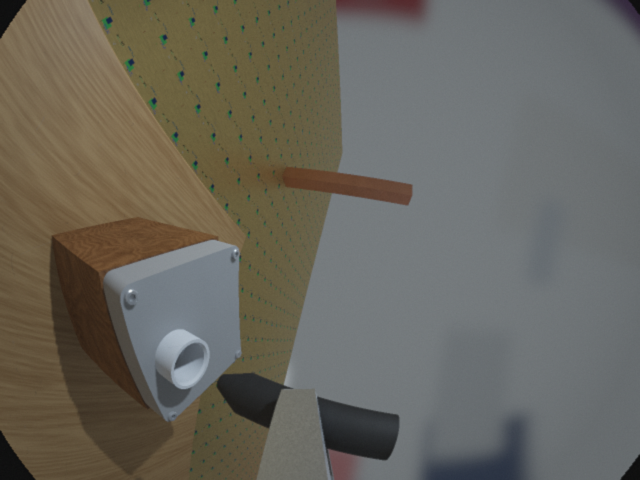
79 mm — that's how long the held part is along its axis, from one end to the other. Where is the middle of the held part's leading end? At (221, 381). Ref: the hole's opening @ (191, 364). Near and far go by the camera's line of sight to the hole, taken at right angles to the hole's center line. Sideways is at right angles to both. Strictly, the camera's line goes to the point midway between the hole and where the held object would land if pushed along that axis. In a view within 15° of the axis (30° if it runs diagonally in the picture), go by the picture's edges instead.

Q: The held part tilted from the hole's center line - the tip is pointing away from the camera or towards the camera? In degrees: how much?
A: 1° towards
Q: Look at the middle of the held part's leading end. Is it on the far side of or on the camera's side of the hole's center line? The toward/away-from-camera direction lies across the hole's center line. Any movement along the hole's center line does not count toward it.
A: Camera's side
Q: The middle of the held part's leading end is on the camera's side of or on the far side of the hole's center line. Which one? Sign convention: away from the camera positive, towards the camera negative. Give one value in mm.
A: -3.7
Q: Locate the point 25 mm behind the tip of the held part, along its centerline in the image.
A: (268, 403)
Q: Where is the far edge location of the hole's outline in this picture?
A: (202, 371)
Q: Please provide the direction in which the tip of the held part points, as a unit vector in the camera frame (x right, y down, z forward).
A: [-0.95, -0.19, 0.23]
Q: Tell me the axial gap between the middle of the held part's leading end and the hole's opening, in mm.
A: 22.0
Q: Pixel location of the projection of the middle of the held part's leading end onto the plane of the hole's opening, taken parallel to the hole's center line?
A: (188, 362)
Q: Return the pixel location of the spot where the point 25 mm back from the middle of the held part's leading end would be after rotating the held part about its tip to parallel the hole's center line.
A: (268, 404)
